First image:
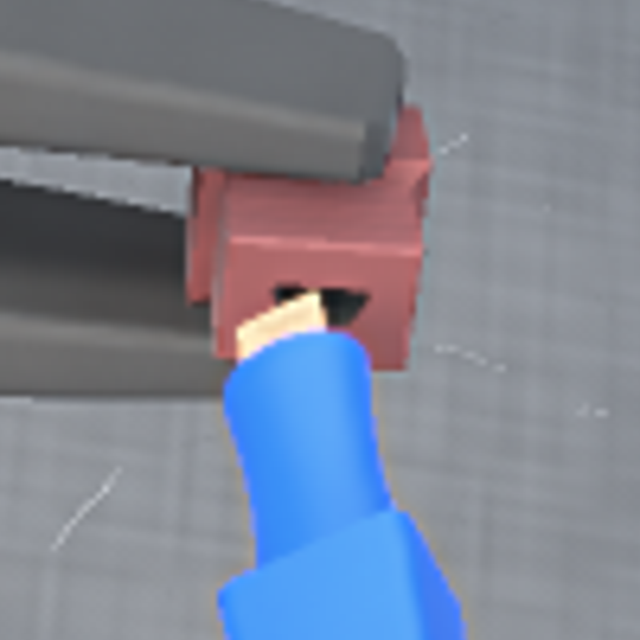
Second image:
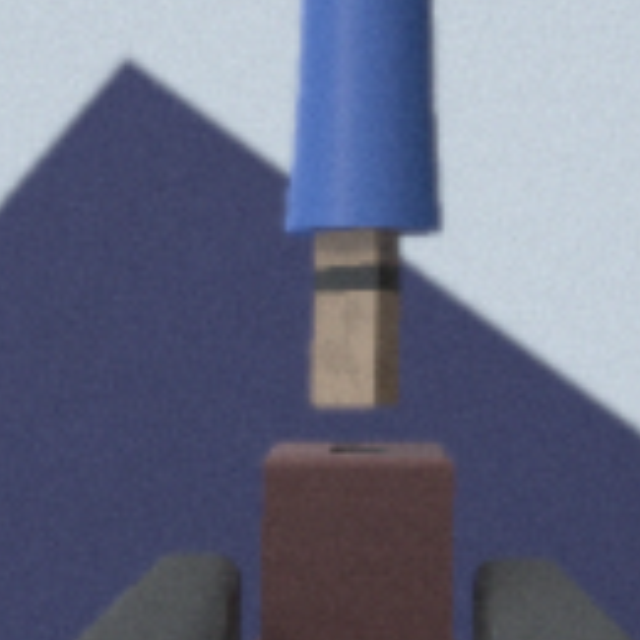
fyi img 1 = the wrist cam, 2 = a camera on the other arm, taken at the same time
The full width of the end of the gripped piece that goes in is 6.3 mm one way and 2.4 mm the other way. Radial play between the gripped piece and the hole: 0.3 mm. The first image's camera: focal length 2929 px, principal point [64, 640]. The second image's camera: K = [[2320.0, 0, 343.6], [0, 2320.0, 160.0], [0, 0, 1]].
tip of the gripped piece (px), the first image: [283, 321]
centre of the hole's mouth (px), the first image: [319, 306]
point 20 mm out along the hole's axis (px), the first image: [339, 447]
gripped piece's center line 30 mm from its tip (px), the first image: [328, 549]
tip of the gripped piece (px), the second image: [360, 406]
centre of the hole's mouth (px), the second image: [358, 449]
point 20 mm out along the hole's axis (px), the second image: [362, 80]
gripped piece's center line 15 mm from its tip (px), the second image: [365, 124]
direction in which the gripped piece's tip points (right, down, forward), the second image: [-0.02, 0.99, -0.11]
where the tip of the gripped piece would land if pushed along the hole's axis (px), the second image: [360, 452]
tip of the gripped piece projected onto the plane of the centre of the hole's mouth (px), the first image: [281, 305]

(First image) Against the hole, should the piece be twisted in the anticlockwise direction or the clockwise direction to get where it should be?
clockwise

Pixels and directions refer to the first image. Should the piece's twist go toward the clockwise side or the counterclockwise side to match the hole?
clockwise

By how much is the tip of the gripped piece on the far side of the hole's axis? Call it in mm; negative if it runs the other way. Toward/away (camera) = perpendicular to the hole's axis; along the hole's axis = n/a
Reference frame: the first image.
-0.5

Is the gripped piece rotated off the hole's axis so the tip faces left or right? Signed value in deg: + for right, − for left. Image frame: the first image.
-2

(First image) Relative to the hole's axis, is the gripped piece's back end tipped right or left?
right
